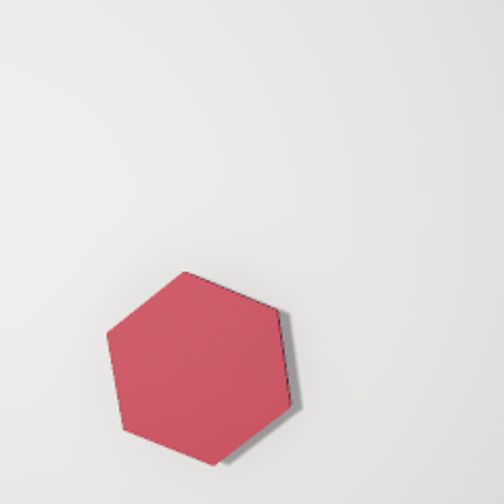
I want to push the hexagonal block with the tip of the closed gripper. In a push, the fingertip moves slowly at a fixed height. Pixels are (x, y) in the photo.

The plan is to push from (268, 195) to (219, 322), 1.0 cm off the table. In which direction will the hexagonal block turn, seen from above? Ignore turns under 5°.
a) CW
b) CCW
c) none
c
